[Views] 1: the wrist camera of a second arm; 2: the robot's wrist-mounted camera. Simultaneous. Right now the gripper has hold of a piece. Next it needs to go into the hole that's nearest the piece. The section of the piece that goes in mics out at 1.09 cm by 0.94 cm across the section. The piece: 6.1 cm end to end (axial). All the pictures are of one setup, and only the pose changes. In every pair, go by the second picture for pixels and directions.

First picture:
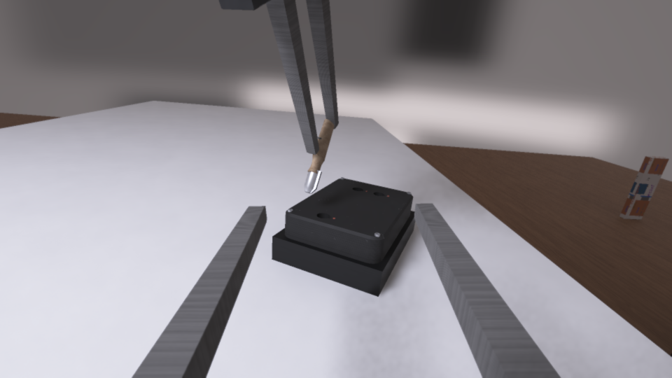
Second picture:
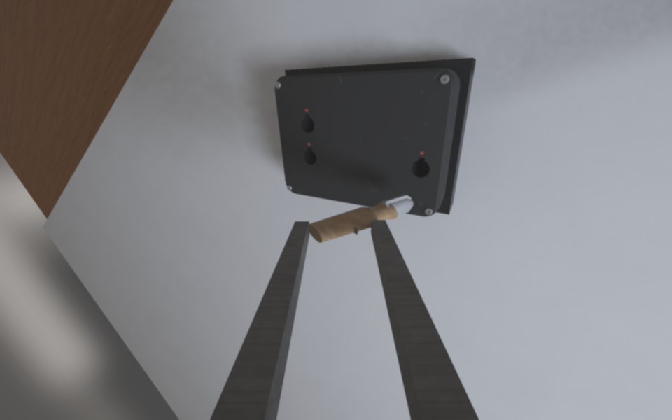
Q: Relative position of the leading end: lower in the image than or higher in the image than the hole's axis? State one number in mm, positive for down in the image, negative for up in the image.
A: 15.8

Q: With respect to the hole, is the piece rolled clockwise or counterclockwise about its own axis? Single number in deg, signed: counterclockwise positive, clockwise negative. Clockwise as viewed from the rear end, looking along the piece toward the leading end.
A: -0.6

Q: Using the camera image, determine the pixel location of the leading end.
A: (410, 202)

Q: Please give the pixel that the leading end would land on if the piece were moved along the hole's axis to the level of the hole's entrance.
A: (416, 193)

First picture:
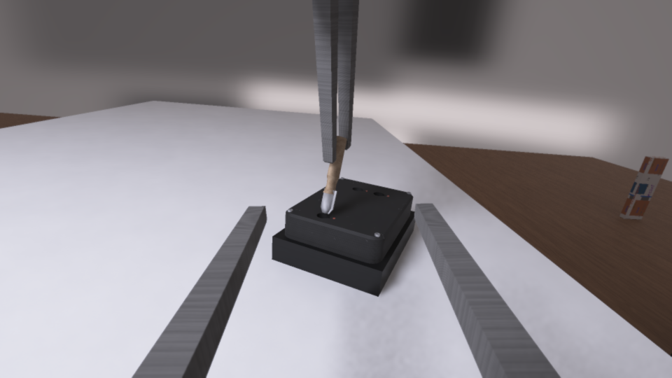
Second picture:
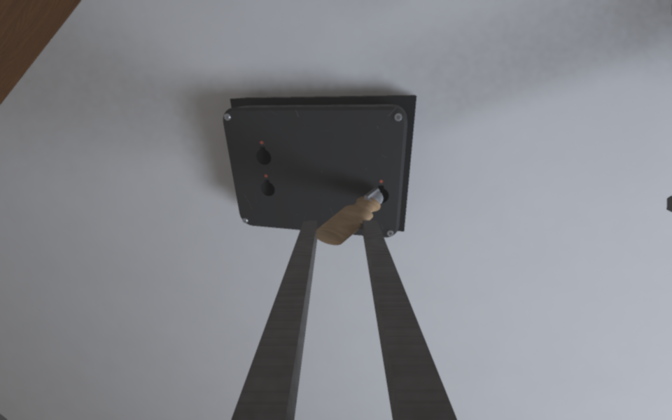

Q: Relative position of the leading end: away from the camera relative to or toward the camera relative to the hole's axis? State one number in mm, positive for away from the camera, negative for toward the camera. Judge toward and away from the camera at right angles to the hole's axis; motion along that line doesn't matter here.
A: -0.8

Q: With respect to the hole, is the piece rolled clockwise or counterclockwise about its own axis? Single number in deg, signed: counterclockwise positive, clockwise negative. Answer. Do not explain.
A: 0.0

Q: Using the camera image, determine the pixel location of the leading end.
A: (378, 195)

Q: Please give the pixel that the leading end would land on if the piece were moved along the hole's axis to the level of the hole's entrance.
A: (378, 194)

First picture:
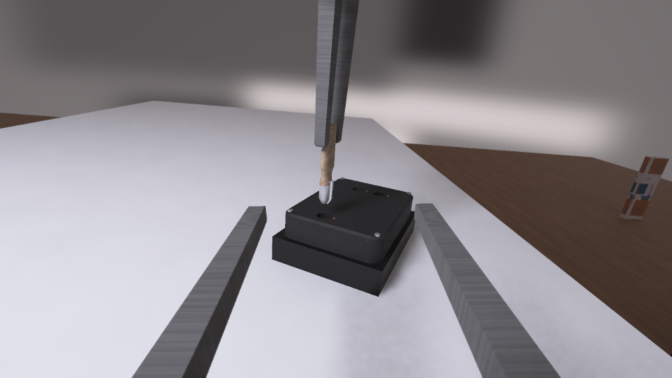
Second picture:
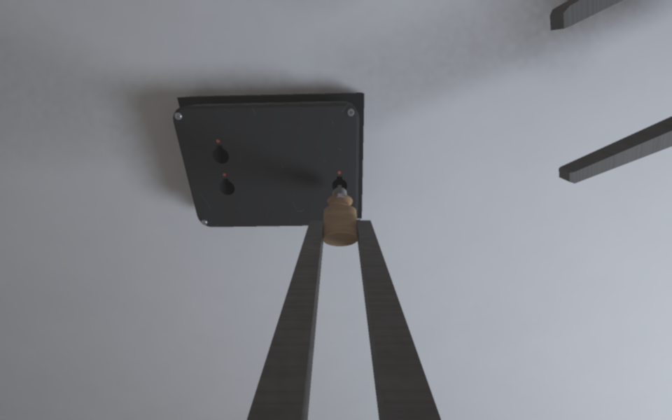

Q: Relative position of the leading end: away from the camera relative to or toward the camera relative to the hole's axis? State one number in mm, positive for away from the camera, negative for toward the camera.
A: 0.0

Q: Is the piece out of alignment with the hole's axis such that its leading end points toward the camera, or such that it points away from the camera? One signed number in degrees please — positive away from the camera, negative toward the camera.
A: 0.0

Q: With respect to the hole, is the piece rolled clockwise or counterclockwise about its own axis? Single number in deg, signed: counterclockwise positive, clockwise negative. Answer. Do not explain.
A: 0.0

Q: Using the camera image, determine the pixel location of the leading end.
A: (339, 191)

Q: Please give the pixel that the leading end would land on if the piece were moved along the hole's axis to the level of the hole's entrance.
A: (339, 186)

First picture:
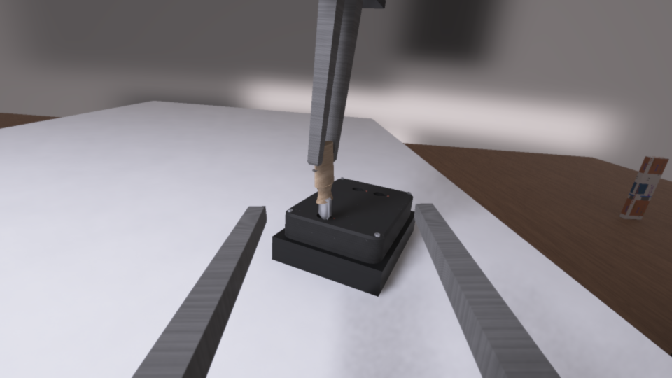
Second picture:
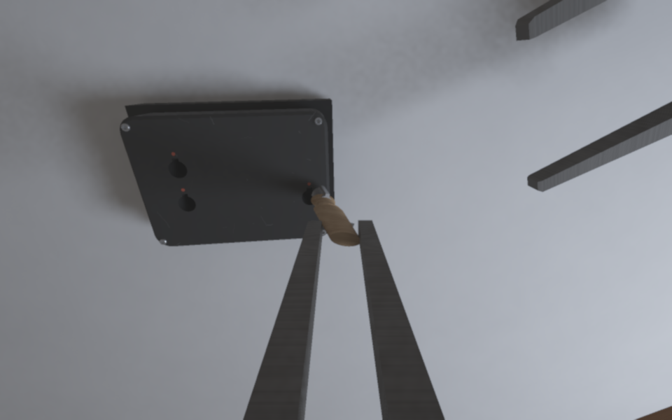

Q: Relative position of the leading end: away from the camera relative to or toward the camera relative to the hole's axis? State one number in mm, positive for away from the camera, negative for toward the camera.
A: -4.2

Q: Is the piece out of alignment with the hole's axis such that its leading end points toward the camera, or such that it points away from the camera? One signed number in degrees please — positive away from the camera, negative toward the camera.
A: -0.4

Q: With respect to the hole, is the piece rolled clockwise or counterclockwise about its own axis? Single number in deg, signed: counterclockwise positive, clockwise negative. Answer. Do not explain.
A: -21.2

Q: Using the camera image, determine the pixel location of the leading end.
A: (317, 192)

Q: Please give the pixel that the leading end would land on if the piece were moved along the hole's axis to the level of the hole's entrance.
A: (317, 191)
